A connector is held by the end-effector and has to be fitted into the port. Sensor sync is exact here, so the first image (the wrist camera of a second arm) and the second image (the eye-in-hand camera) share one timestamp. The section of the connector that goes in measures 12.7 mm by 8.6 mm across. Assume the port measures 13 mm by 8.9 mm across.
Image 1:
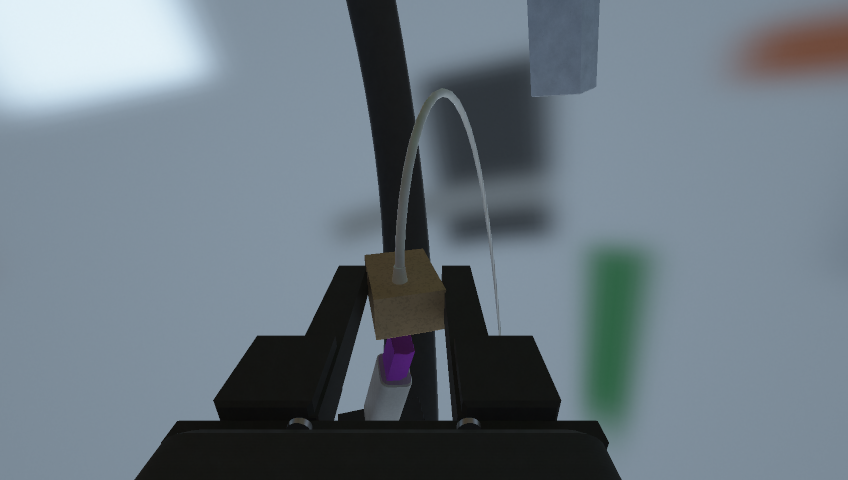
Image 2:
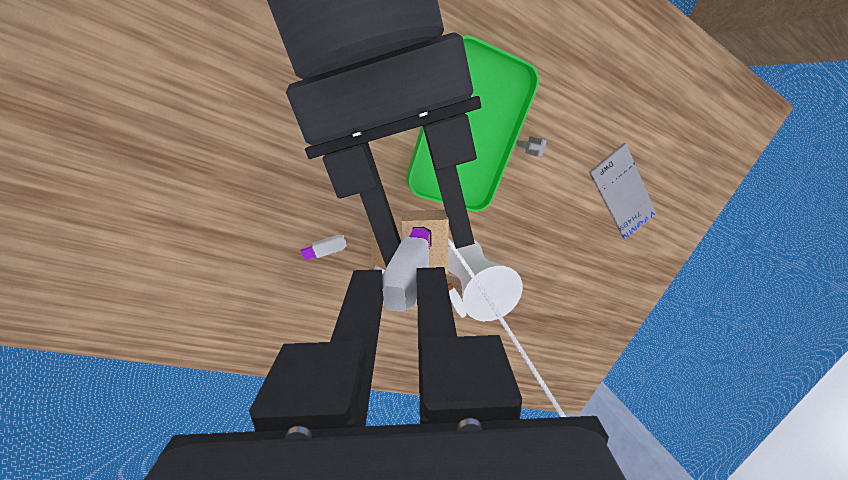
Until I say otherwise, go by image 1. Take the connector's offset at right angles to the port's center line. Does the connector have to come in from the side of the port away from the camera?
No

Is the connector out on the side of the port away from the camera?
No

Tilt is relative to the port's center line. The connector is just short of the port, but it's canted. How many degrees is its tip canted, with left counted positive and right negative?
-14°

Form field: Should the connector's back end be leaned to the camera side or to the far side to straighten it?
The back end should be leaned 2° to the camera side.

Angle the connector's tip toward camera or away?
away

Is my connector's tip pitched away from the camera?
No.
